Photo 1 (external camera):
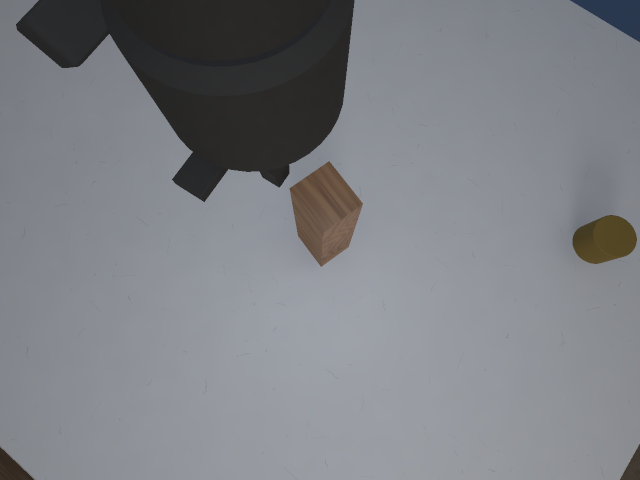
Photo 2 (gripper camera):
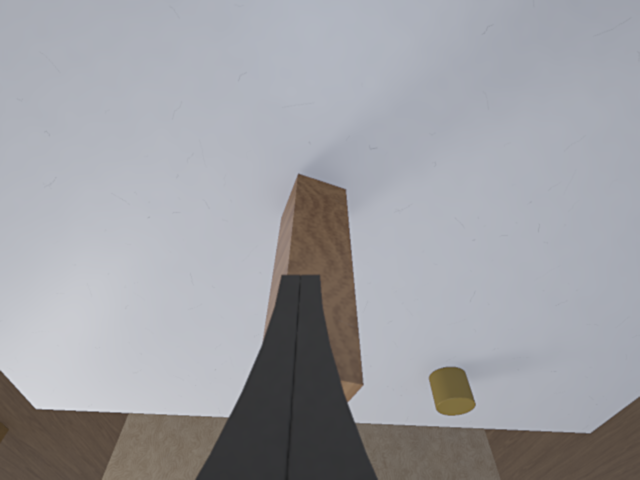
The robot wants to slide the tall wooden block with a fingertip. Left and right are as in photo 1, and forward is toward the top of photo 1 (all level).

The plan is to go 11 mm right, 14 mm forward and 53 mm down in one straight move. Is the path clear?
Yes
